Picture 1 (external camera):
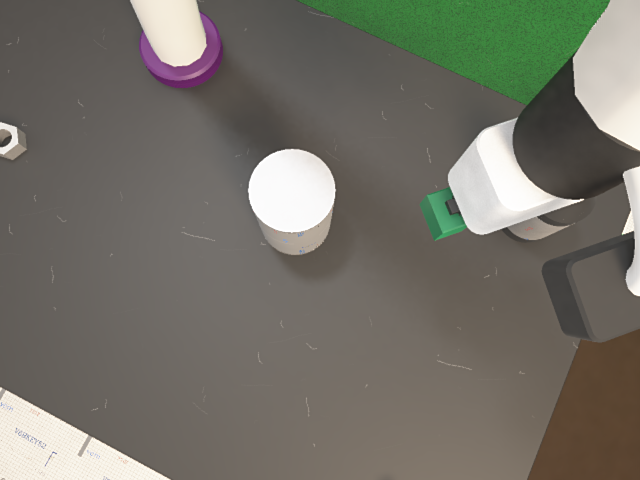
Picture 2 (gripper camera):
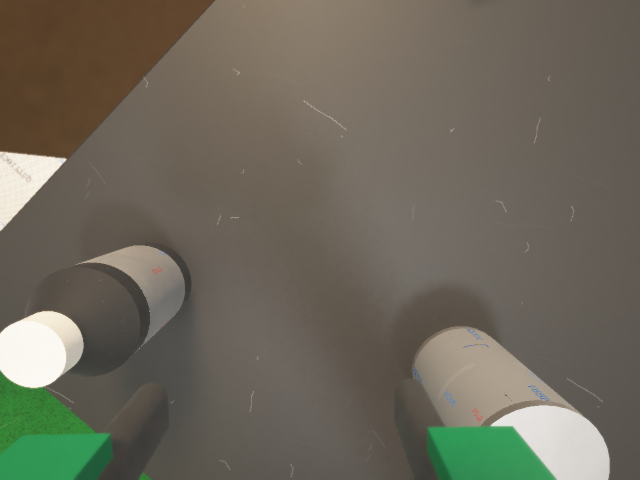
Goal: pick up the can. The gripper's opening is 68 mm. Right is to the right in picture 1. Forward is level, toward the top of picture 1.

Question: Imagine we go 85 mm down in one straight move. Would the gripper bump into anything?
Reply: No.
